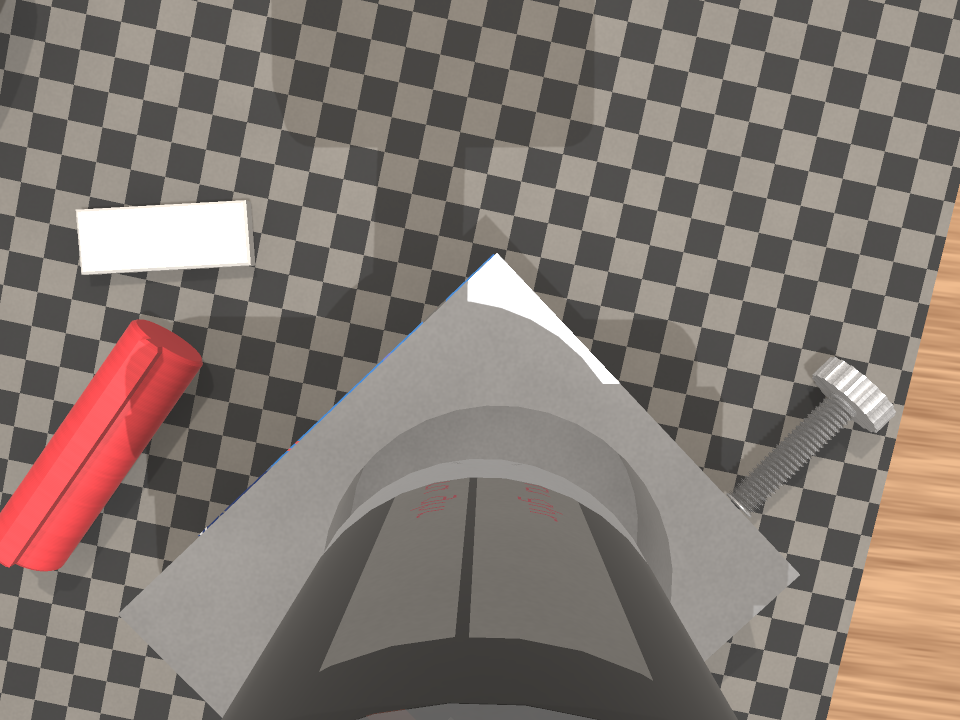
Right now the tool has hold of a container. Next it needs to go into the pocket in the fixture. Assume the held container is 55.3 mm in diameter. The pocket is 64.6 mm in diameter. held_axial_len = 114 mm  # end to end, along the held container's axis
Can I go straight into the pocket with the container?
Yes. It's lined up and straight, so push it straight in.

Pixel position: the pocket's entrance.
(497, 579)

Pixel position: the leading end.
(482, 630)

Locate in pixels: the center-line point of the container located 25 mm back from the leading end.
(481, 705)

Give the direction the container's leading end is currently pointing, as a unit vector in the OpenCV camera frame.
[0.00, -0.08, 1.00]

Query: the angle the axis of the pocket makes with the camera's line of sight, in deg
18°

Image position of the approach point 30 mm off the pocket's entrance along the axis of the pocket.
(500, 644)

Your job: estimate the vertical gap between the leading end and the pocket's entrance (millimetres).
24.6 mm

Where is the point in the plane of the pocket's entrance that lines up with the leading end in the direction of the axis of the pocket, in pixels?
(482, 579)

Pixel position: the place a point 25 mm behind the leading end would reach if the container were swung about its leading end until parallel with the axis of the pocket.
(482, 704)

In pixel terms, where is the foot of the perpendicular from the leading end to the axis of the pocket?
(499, 630)
